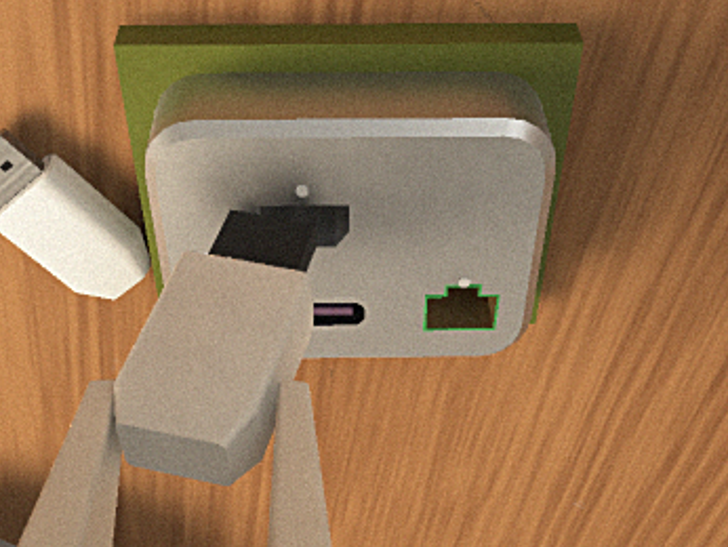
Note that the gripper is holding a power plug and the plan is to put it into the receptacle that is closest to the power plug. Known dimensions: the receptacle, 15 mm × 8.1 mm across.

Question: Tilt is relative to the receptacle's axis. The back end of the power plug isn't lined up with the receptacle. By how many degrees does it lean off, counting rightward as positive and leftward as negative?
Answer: -15°
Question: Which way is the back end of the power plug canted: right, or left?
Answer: It's canted left.
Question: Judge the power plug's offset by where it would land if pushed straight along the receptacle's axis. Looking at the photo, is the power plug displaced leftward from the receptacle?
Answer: Yes
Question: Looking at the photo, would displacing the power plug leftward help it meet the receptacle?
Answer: No
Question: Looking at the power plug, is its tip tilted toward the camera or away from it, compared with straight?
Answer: toward
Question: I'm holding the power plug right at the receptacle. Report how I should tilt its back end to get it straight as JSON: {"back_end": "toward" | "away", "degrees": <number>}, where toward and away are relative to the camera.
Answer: {"back_end": "toward", "degrees": 7}
